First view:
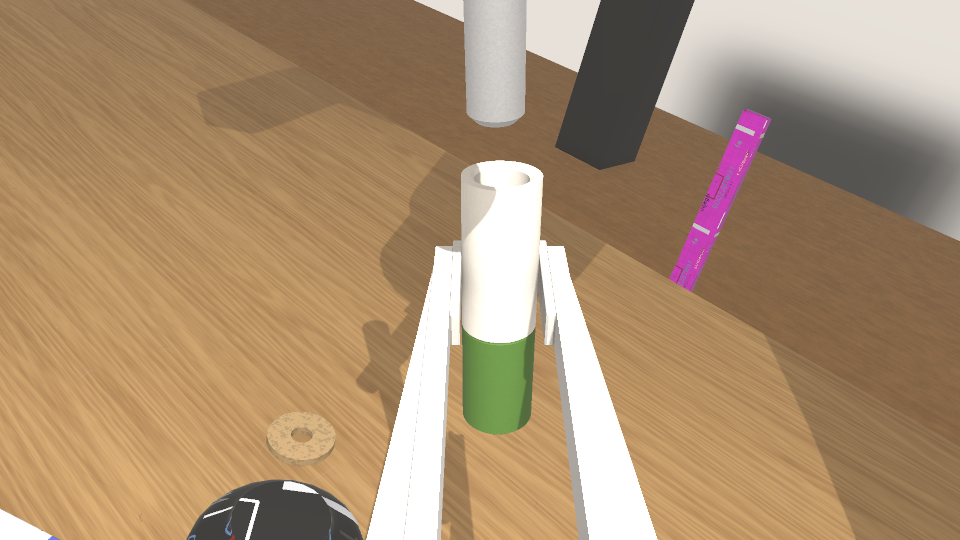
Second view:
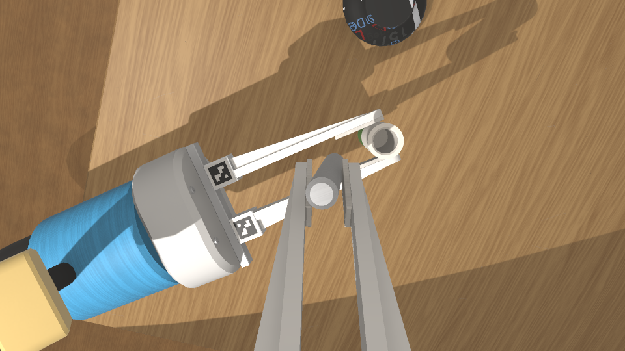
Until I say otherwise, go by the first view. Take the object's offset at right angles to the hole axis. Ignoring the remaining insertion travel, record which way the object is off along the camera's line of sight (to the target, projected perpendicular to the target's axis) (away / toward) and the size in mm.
Toward, 30.0 mm
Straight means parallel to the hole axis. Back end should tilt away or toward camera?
away
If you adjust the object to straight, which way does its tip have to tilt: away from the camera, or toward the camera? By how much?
Toward the camera, 4 degrees
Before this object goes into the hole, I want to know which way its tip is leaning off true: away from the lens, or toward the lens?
Away from the lens
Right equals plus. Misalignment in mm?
-1.5 mm
